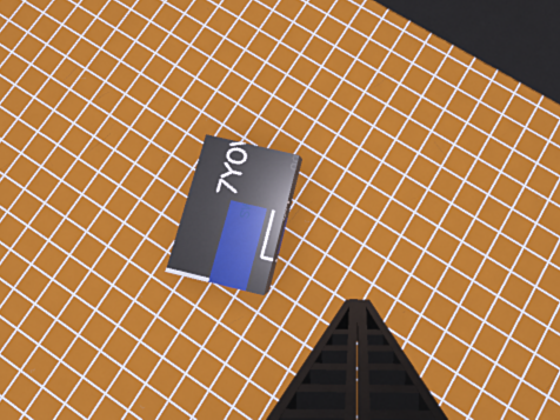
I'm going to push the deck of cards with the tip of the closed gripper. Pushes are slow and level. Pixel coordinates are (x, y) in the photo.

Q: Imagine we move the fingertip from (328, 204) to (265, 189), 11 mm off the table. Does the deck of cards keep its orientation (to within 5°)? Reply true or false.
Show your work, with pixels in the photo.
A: In the photo, it goes mostly left.
The center of mass is at (237, 212).
The push's line passes above the center of mass.
Pushing left, above the center of mass, turns it counterclockwise.
Answer: false
